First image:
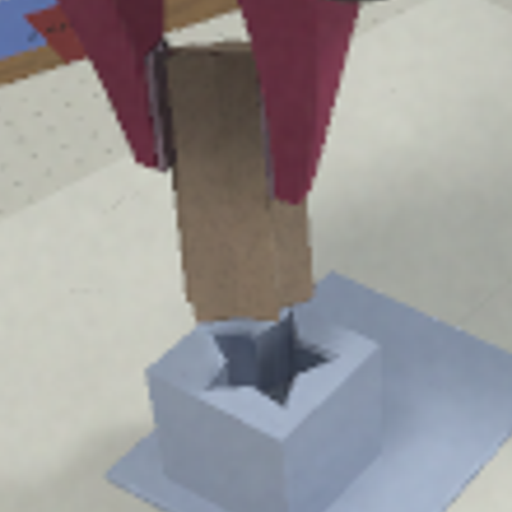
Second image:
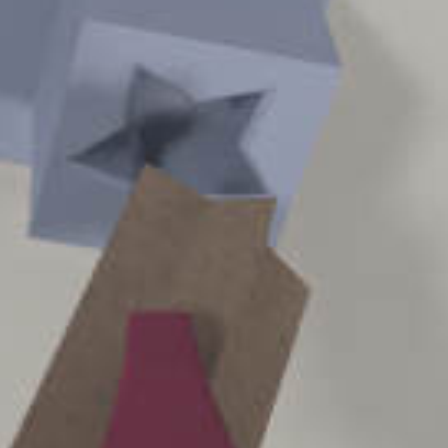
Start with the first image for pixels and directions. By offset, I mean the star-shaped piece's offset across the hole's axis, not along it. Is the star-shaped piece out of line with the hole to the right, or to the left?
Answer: left
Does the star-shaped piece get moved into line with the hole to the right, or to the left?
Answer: right
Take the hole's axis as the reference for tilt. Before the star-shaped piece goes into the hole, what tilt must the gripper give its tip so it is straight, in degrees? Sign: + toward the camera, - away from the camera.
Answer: -24.9°
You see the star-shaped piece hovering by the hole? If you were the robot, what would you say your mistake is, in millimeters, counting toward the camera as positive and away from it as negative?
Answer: +1.7 mm
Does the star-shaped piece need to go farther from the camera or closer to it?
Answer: Farther from the camera, by 1.7 mm.
